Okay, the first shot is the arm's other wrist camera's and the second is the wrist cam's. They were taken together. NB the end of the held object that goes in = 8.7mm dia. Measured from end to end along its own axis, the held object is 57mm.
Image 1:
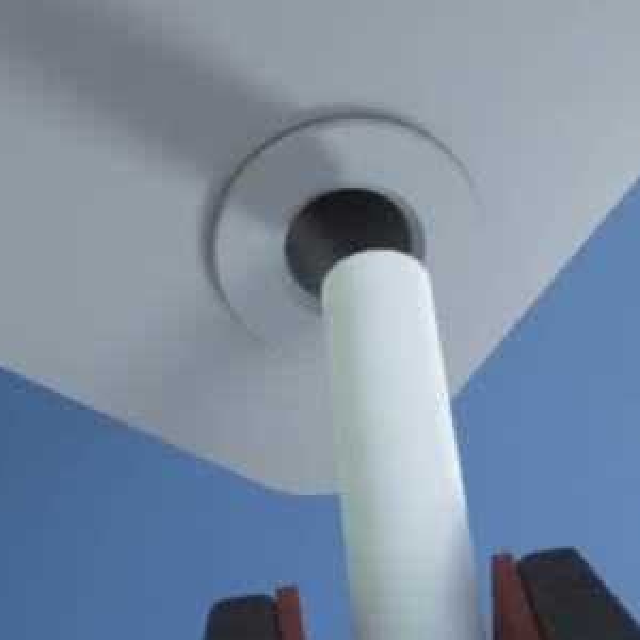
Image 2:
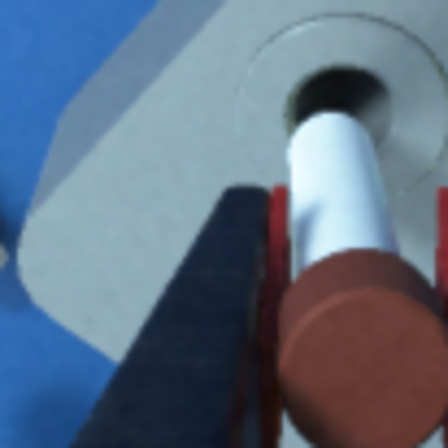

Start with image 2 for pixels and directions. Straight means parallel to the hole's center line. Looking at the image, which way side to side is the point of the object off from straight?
Left

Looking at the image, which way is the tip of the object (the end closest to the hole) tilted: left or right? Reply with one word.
left

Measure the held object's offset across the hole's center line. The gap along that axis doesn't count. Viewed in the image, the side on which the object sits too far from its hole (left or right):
Left

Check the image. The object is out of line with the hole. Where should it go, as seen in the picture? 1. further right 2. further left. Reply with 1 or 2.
1

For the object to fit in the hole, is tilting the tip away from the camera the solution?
No
